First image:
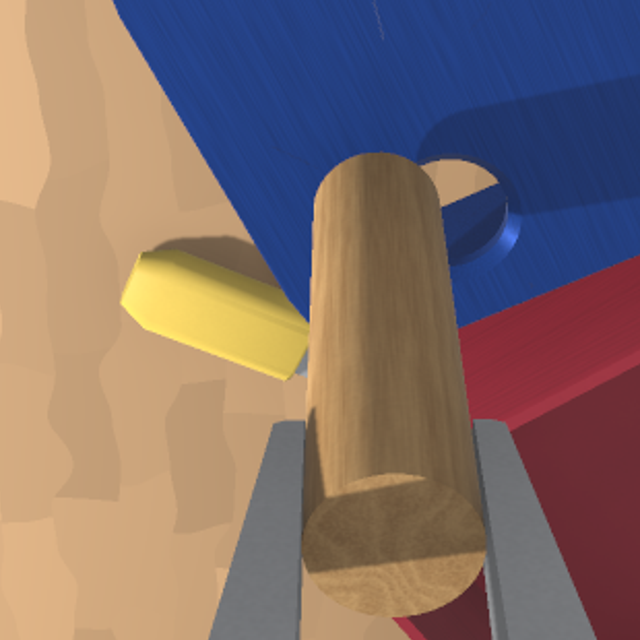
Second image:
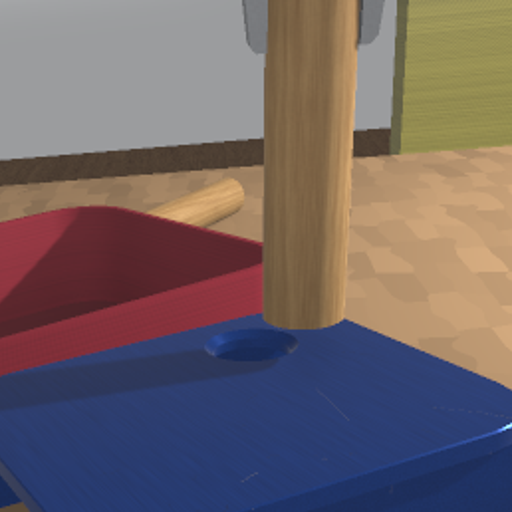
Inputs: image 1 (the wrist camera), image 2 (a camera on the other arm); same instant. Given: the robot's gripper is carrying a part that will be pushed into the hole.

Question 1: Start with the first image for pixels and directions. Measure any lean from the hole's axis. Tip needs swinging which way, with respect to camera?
Toward the camera.

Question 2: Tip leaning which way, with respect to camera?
Away from the camera.

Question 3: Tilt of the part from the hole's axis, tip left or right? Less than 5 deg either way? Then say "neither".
neither

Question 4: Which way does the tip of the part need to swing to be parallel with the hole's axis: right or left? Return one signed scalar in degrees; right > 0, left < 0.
0

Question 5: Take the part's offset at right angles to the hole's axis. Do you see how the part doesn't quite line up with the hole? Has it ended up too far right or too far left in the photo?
It's ended up too far left.

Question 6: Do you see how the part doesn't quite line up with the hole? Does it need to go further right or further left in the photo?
It needs to go further right.

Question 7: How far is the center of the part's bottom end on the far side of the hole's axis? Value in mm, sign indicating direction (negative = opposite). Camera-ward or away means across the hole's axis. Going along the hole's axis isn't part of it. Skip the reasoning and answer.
-8.3
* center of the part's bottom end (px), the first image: (377, 210)
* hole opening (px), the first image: (448, 220)
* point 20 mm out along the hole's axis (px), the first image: (458, 283)
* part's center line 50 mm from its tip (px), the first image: (385, 388)
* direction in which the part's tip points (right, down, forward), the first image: [0.01, -0.53, 0.85]
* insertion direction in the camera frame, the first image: [0.00, -0.55, 0.83]
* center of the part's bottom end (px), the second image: (303, 315)
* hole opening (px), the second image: (251, 344)
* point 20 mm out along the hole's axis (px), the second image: (250, 268)
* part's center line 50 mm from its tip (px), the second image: (309, 102)
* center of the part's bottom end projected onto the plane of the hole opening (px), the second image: (302, 350)
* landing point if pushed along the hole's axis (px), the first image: (375, 183)
